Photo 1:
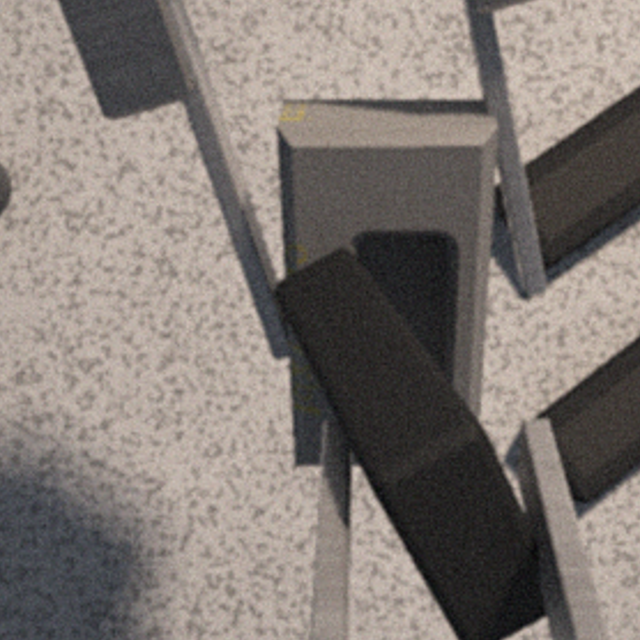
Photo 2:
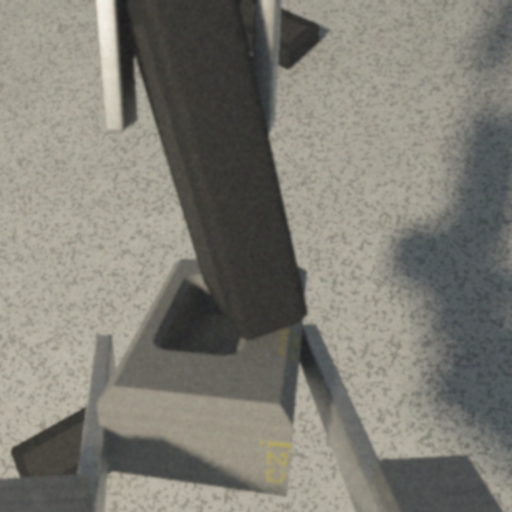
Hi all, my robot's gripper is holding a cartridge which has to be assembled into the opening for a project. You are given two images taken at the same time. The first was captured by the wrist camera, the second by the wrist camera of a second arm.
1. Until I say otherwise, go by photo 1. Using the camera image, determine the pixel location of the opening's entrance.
(402, 330)

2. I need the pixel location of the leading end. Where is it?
(348, 340)

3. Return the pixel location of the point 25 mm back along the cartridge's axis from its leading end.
(390, 409)

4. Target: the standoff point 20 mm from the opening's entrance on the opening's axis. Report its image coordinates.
(406, 390)

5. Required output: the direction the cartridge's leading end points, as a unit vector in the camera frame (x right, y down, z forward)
[-0.26, -0.48, 0.84]

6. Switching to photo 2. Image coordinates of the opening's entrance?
(210, 309)

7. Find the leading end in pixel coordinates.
(252, 302)

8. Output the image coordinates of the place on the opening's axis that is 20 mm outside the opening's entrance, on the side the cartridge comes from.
(209, 219)

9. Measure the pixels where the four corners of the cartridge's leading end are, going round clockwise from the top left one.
(211, 286), (256, 269), (303, 321), (247, 341)

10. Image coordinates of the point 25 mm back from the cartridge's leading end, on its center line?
(222, 188)

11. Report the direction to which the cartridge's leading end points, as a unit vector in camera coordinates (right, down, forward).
[0.29, 0.84, 0.45]

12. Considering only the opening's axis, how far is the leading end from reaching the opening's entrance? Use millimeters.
2 mm

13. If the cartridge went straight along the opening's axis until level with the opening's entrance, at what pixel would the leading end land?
(252, 312)

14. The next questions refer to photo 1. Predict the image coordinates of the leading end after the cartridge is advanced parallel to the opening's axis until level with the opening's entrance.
(348, 333)

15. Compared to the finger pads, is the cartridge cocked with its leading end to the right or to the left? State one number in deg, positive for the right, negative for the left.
-15

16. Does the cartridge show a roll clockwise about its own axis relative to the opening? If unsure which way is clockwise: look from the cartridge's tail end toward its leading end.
no

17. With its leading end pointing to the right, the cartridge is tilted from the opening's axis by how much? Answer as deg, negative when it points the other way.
-15

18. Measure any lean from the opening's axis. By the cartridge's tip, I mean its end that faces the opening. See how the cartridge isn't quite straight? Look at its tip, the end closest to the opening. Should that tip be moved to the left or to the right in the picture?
Right

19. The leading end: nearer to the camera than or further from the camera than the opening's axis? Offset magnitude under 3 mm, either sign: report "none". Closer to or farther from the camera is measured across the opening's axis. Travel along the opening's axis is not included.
none

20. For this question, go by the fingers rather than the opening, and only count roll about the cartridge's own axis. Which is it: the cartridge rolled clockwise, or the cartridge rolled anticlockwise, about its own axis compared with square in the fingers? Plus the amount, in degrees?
anticlockwise, 25 degrees

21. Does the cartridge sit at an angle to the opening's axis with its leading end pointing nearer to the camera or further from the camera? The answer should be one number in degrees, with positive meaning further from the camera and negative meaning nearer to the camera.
3

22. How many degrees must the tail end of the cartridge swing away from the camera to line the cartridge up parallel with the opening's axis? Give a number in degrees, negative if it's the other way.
3
